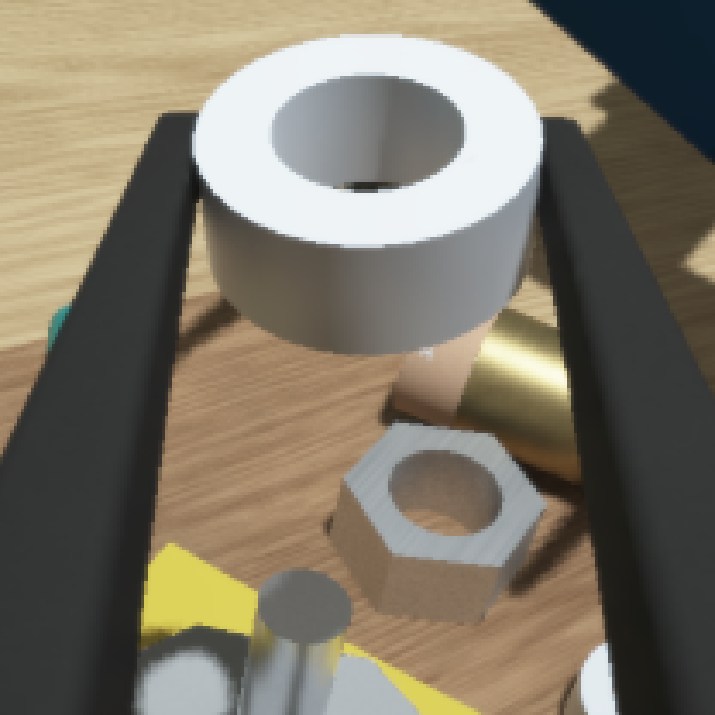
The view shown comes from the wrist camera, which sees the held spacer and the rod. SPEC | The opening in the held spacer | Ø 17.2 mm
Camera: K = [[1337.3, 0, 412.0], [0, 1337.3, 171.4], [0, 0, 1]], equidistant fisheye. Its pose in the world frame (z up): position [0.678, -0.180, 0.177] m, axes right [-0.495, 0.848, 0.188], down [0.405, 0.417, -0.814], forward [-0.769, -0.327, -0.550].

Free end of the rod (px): (304, 605)
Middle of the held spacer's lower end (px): (370, 239)
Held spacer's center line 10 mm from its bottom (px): (368, 154)
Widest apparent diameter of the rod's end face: 96 px
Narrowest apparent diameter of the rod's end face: 74 px
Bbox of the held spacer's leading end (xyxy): [208, 141, 533, 357]
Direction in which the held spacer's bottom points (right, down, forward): [0.00, 0.78, 0.62]
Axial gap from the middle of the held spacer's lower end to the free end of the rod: 58.6 mm
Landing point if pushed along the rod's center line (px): (289, 614)

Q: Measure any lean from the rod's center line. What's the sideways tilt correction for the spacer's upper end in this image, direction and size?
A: Right, 10°

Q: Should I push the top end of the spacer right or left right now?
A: Right

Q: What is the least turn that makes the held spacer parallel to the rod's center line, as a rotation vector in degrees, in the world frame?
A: [-7, -9, 0]

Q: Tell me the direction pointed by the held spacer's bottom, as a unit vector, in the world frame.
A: [-0.16, 0.12, -0.98]

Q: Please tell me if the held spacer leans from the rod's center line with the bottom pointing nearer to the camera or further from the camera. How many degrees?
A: Further, 6°

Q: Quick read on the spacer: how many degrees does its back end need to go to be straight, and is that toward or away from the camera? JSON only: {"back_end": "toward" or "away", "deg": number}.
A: {"back_end": "away", "deg": 6}

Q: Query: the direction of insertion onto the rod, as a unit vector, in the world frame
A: [0.00, 0.00, -1.00]

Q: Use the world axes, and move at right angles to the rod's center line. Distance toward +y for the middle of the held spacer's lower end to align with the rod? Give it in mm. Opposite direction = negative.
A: 0.6

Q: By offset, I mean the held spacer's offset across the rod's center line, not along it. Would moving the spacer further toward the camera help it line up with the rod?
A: No
